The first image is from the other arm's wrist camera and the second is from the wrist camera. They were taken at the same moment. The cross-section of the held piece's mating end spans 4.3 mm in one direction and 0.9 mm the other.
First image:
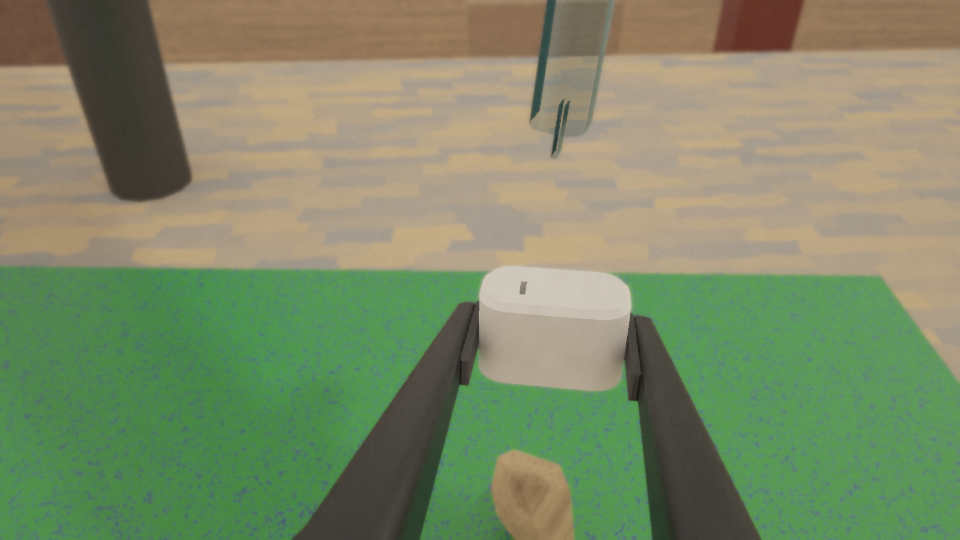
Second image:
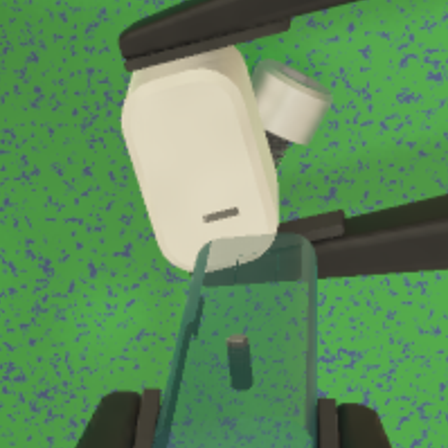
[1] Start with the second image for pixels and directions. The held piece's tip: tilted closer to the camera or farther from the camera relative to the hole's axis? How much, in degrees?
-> 5 degrees farther
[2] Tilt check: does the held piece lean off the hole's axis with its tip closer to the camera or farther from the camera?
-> farther
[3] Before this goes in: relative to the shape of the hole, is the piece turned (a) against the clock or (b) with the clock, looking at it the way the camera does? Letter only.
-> b
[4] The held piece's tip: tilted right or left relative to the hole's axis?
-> right
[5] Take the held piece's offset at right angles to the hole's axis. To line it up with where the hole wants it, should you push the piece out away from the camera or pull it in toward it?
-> Push out
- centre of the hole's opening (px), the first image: (523, 287)
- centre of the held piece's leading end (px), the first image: (556, 154)
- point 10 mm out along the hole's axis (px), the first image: (525, 236)
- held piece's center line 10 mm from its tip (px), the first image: (567, 87)
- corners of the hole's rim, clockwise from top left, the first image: (521, 281), (527, 281), (525, 294), (518, 294)
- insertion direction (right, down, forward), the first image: [-0.01, 0.87, 0.49]
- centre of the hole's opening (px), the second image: (220, 215)
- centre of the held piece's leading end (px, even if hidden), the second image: (258, 256)
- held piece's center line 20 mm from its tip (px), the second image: (250, 320)
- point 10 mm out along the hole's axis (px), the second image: (218, 245)
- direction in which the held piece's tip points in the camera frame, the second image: [0.16, -0.35, 0.92]
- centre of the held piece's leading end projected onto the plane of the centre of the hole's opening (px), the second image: (260, 171)
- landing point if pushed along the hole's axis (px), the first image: (545, 308)
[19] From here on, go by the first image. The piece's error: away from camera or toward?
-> Toward the camera.
